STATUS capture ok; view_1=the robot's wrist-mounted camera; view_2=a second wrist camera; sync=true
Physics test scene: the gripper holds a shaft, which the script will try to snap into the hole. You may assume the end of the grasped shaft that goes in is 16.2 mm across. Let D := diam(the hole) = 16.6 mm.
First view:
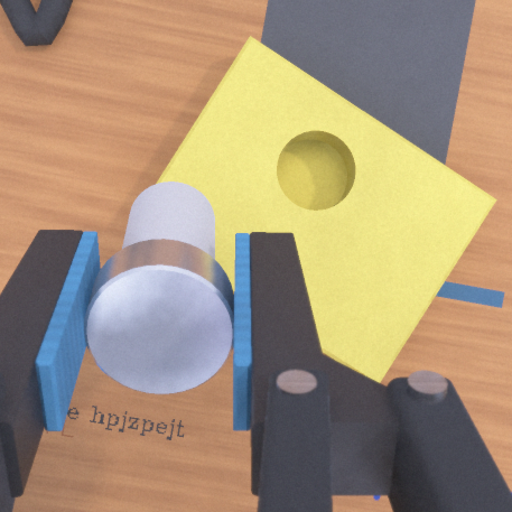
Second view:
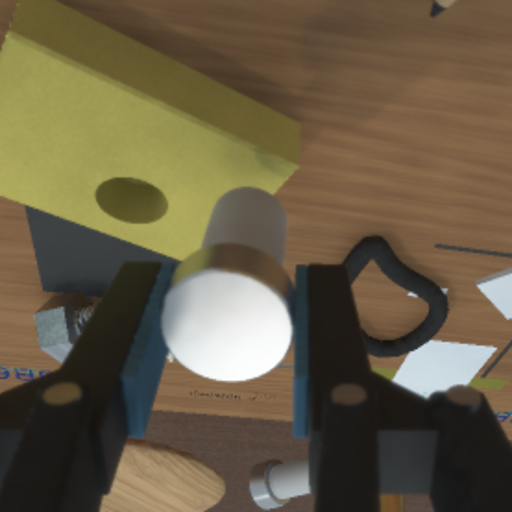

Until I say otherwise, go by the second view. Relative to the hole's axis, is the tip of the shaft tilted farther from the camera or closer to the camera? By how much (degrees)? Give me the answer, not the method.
Farther, 25°

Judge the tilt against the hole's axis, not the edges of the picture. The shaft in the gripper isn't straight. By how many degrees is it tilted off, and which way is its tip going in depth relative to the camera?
25°, tip away from the camera

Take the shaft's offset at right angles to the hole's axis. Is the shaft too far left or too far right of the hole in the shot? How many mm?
Right, 25.9 mm

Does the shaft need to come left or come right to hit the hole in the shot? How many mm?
Left, 25.9 mm

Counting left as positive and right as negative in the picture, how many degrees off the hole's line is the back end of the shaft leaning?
6°

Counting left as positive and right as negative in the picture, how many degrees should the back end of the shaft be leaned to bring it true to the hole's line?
-6°

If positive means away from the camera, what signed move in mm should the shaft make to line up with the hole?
+17.3 mm
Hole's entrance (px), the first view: [316, 170]
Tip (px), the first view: [172, 221]
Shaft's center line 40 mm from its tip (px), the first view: [160, 328]
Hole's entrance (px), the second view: [131, 201]
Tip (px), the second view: [249, 222]
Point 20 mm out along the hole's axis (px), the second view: [119, 271]
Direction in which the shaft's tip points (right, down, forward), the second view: [-0.01, -0.54, 0.84]
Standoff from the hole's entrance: 15.0 mm
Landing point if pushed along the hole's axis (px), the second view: [253, 169]
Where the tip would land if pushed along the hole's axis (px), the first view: [177, 225]
